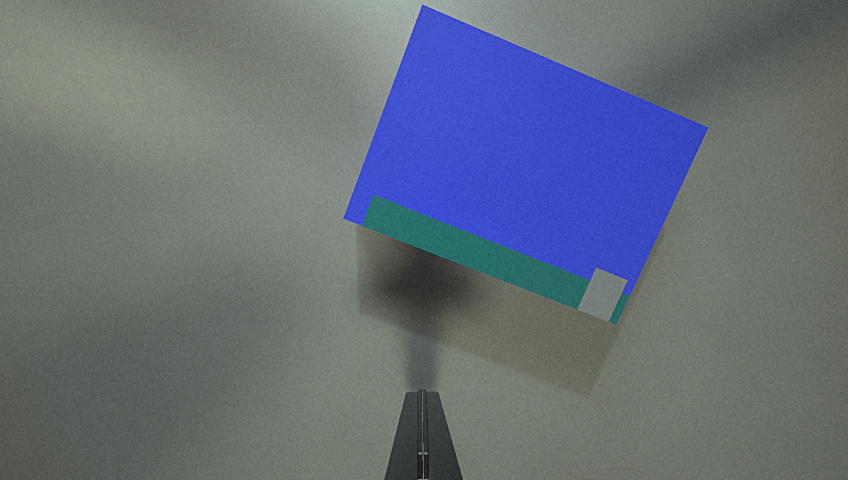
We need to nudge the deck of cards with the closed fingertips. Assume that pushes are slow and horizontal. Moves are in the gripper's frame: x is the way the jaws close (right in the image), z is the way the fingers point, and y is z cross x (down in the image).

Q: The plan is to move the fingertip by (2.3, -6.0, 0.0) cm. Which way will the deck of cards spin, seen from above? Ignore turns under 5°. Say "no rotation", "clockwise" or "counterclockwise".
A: no rotation
